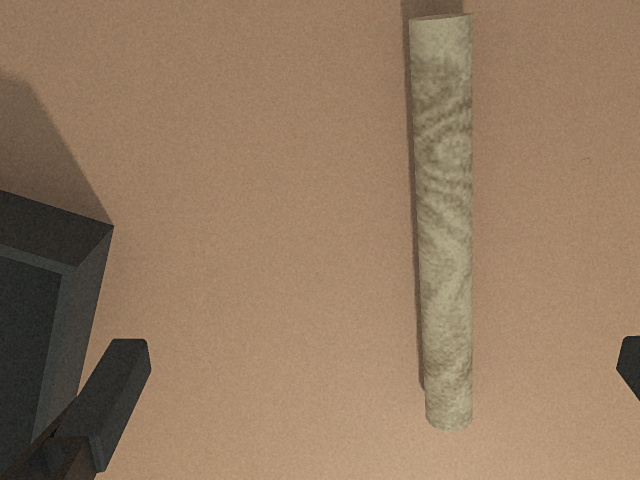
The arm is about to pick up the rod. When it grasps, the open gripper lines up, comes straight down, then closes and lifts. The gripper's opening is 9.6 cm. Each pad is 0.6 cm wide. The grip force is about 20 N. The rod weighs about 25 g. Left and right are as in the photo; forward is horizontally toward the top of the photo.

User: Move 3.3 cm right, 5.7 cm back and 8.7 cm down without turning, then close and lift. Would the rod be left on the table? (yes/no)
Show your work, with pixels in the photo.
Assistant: Open fingertips: (317, 345) and (568, 344)
Their height above the table: 0.8 cm
Way in: clear.
The fingers overlap it by 1.1 cm from their tips.
Width at the pads: 1.8 cm
Once gripped, the pads press on it head-on.
Weight: about 25 g
Center of mass: (445, 246), 4.3 cm horizontally from the middle of where it's gripped
The pads can hold that.
Answer: no

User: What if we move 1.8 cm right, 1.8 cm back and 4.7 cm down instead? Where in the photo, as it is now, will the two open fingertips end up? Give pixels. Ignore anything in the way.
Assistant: (265, 312) and (594, 310)

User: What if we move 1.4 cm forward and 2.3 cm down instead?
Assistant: (170, 247) and (586, 244)

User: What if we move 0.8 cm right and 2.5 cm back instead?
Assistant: (198, 446) and (631, 445)

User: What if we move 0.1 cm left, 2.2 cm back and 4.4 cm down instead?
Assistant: (197, 327) and (526, 325)

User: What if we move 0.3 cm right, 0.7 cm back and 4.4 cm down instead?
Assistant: (209, 283) and (552, 281)
